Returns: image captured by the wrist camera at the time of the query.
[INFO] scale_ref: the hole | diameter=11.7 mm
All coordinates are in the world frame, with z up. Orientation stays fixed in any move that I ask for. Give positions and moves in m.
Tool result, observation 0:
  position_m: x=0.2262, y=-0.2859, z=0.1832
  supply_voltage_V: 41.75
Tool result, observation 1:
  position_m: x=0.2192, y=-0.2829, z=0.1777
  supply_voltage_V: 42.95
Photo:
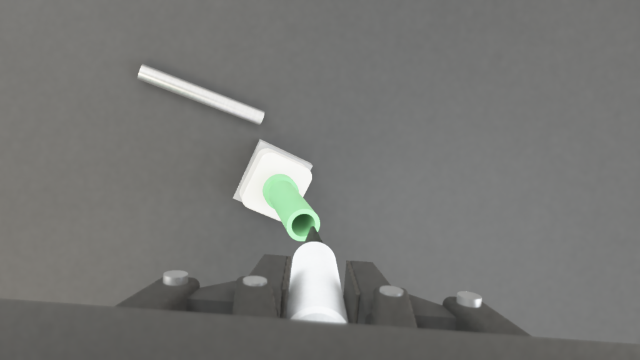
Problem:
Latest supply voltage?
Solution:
42.95 V
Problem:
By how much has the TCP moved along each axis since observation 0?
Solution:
x=-0.0070, y=0.0030, z=-0.0055
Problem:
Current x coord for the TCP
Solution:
0.2192 m
